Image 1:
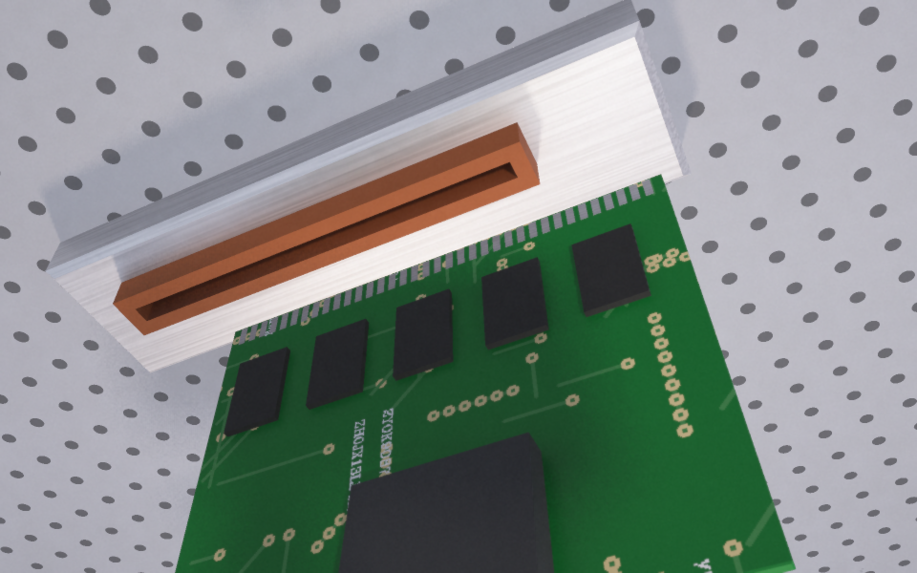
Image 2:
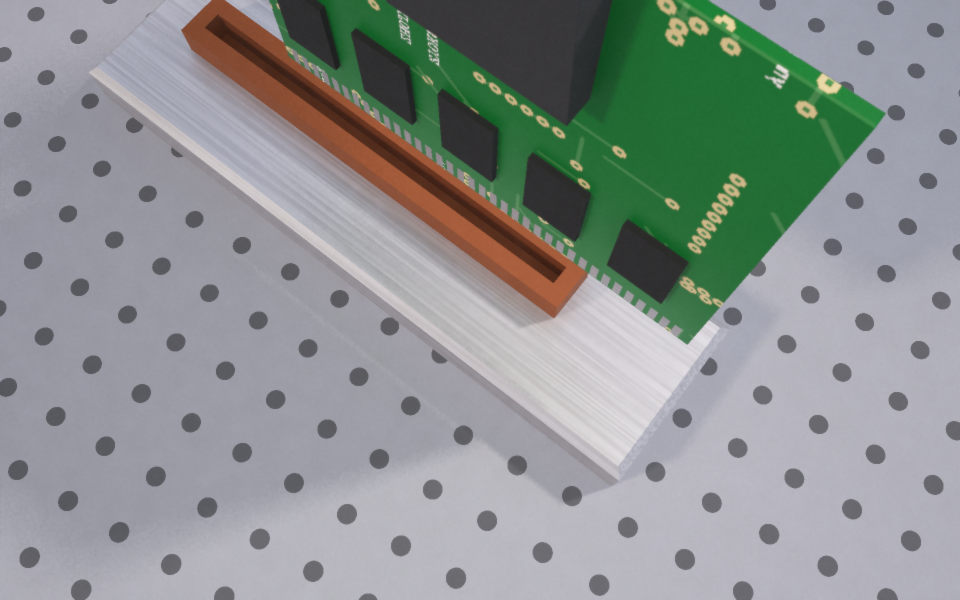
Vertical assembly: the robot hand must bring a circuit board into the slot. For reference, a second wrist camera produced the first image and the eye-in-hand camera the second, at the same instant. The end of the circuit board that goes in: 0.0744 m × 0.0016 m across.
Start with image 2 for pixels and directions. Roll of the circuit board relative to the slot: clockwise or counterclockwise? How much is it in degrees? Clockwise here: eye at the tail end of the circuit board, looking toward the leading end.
0°
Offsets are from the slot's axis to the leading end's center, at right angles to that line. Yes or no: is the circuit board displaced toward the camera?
Yes
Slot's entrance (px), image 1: (315, 247)
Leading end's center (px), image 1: (435, 261)
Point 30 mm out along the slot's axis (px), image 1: (294, 371)
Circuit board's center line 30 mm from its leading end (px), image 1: (434, 405)
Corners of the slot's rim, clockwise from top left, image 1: (135, 309), (509, 161), (517, 177), (146, 321)
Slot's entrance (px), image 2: (377, 142)
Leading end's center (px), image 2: (481, 190)
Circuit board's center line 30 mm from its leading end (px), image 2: (482, 83)
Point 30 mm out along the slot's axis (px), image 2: (354, 40)
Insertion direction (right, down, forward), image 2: [0.00, 0.30, 0.95]
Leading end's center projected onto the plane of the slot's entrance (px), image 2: (481, 227)
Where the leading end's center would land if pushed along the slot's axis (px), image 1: (435, 207)
